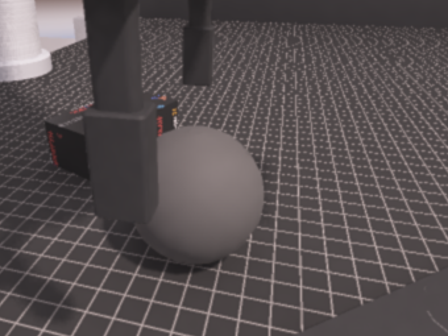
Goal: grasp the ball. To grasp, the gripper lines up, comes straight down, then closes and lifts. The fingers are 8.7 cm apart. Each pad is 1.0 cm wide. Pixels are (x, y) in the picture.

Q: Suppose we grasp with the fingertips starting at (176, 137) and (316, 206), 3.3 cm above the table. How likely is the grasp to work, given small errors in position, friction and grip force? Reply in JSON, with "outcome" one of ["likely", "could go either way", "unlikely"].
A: {"outcome": "unlikely"}
